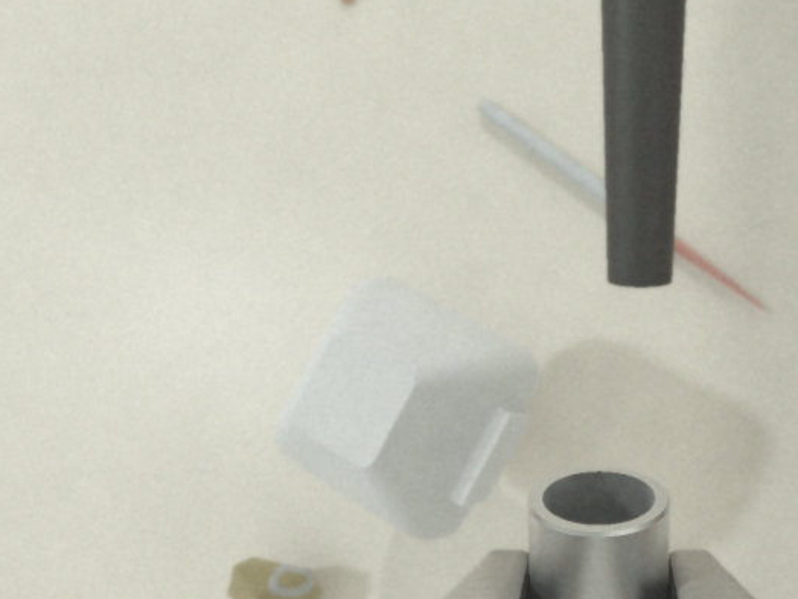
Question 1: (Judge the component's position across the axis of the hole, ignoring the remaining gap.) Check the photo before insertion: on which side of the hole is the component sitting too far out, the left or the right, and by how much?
The right, 4 mm
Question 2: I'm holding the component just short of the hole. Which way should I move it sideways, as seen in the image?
Left.
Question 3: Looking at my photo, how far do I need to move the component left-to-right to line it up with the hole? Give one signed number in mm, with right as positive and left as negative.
-4 mm
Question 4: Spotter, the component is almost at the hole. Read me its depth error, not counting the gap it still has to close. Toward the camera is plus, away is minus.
+5 mm
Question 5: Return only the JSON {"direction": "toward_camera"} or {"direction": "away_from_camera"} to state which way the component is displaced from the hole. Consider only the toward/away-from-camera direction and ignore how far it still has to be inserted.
{"direction": "toward_camera"}
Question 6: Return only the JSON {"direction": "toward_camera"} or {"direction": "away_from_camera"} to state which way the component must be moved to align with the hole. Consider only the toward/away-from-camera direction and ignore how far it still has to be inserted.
{"direction": "away_from_camera"}
